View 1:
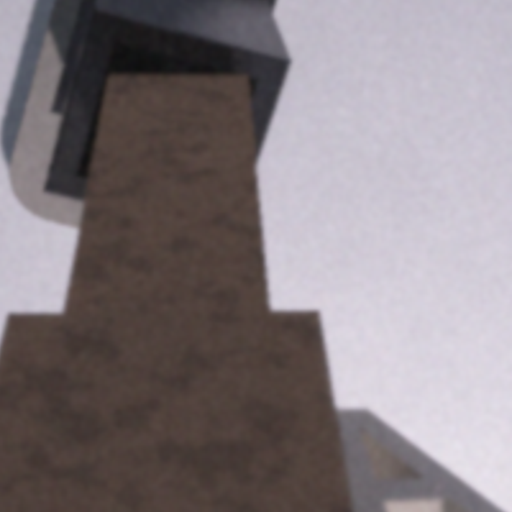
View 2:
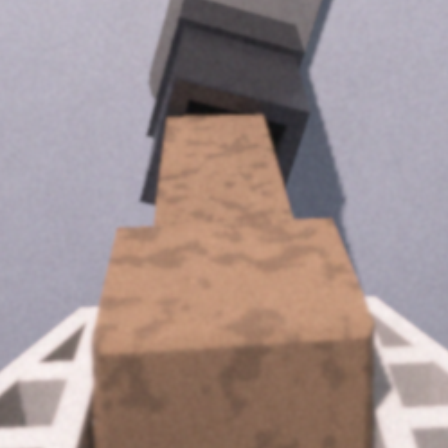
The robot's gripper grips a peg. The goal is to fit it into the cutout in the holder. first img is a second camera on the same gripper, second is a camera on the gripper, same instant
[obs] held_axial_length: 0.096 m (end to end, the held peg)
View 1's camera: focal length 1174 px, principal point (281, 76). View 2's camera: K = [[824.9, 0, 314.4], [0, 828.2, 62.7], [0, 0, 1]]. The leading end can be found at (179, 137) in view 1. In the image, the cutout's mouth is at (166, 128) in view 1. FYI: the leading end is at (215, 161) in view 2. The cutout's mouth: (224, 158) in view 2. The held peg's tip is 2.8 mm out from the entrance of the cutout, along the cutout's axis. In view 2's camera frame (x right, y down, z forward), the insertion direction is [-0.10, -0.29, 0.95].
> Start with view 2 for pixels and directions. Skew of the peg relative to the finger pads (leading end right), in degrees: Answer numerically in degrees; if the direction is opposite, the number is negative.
-2
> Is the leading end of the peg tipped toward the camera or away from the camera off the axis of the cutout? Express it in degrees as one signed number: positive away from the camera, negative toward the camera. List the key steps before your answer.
Leading end at (215, 161)
50 mm back along its center line: (223, 263)
If it were straight, that would be at (211, 290)
The difference has a component of 25.5 px toward the camera
At about 5.71 px/mm, that's 25.5 / 5.71 = 4.5 mm
Its rear end leans asin(4.5 / 50) = 5° that way, so its leading end points away from the camera
Final answer: +5
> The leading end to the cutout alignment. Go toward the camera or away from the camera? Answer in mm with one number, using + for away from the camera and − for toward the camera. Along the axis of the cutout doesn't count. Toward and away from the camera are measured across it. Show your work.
View 2: leading end at (215, 161), cutout at (224, 158)
View 1: leading end at (179, 137), cutout at (166, 128)
Let g be the gap along the axis, d the offset away from view 2's camera, and s the offset to the right in view 2
s ≈ -1.8 mm
In view 2 it looks 0.6 mm out along the axis: 0.4 g + 0.92 d + 0.01 s = 0.6
In view 1 it looks 1.5 mm out along the axis: 0.33 g - 0.94 d - 0.04 s = 1.5
Solving: g = 2.8 mm, d = -0.5 mm
Final answer: +0.5
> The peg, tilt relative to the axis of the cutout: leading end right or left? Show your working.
Leading end at (215, 161)
50 mm back along its center line: (223, 263)
If it were straight, that would be at (211, 290)
The difference has a component of 11.0 px right
At about 6.48 px/mm, that's 11.0 / 6.48 = 1.7 mm
Its rear end leans asin(1.7 / 50) = 2° that way, so its leading end points left
Final answer: left
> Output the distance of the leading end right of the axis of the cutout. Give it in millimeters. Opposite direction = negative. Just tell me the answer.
-1.8
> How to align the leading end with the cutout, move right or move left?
right
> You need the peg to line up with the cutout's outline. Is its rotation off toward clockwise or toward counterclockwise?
It's off toward counterclockwise.
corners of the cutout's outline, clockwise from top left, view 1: (114, 40), (258, 79), (215, 211), (75, 175)
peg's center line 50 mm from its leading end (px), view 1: (170, 331)
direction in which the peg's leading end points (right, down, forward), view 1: [-0.06, -0.37, 0.93]
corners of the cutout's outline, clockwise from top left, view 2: (188, 98), (287, 125), (258, 214), (161, 190)
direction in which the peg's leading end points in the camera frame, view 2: [-0.14, -0.20, 0.97]
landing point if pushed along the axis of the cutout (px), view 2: (216, 155)
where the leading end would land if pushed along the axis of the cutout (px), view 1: (178, 131)
